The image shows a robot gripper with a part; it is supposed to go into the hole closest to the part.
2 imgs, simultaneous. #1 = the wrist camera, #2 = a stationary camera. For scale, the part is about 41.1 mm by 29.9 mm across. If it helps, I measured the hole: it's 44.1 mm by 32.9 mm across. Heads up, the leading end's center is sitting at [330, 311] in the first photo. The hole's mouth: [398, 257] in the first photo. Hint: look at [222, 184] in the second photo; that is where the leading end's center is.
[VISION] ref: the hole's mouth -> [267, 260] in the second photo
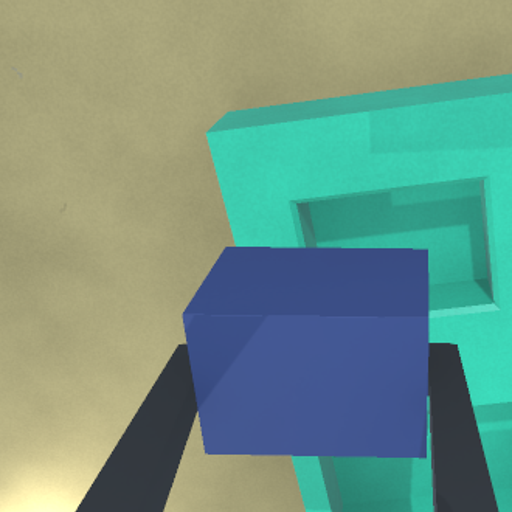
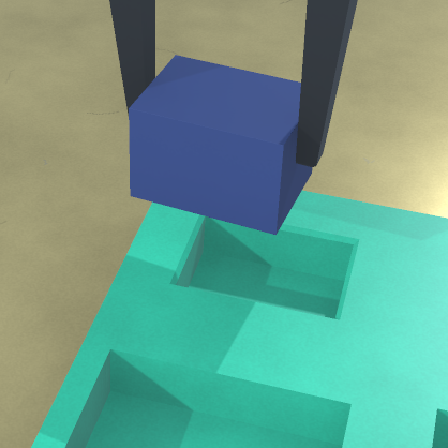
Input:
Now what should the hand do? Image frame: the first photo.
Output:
Roll the part 8° counterclockwise, as seen from its rear end. Move the part 14.1 mm right and 3.5 mm towards the camera. Then push it straight in.
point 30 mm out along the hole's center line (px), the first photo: [397, 321]
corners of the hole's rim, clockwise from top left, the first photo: [295, 205], [484, 181], [494, 306], [321, 325]
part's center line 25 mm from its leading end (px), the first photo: [312, 381]
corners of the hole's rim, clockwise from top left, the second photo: [205, 211], [354, 241], [335, 315], [175, 281]
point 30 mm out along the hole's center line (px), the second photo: [277, 174]
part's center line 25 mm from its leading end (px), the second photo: [225, 105]
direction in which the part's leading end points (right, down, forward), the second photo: [0.00, 0.79, 0.61]
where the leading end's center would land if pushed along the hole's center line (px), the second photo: [217, 250]
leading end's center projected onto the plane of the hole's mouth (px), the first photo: [339, 264]
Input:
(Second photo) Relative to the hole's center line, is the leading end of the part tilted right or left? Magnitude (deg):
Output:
right, 1°
